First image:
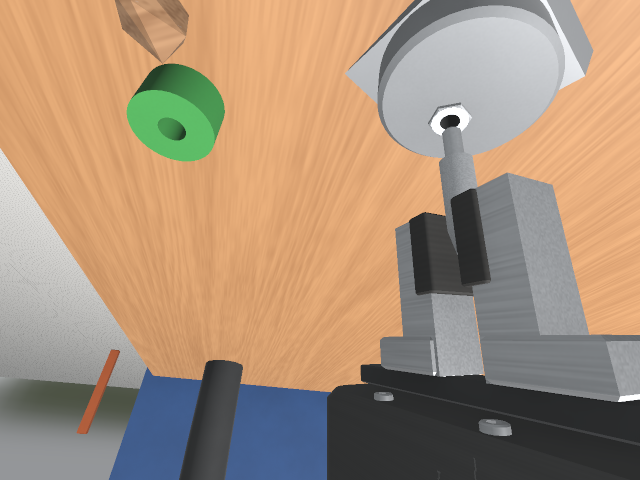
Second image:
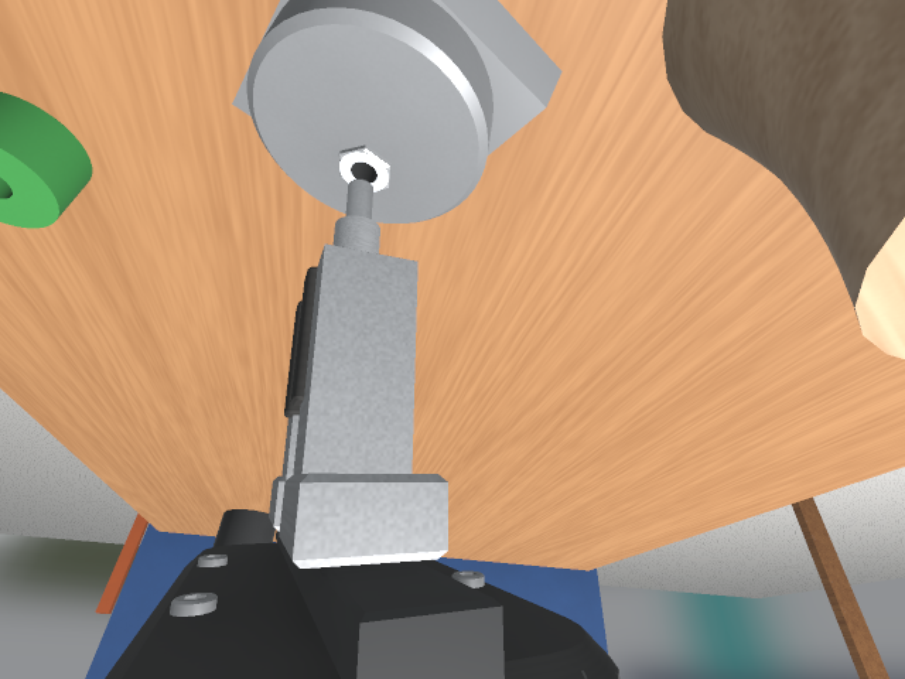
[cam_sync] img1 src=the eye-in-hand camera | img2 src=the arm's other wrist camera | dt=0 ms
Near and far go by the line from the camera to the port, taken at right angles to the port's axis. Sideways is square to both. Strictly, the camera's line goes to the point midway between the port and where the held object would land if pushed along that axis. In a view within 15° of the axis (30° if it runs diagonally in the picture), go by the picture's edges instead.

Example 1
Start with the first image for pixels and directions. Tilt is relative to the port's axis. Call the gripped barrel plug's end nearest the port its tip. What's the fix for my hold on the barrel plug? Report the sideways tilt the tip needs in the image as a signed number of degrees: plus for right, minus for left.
2°
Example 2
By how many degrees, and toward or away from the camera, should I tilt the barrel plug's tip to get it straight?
14 degrees, away from the camera.
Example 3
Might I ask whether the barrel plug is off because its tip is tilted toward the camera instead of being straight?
Yes
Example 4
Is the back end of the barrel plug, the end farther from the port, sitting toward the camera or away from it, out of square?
Away from it
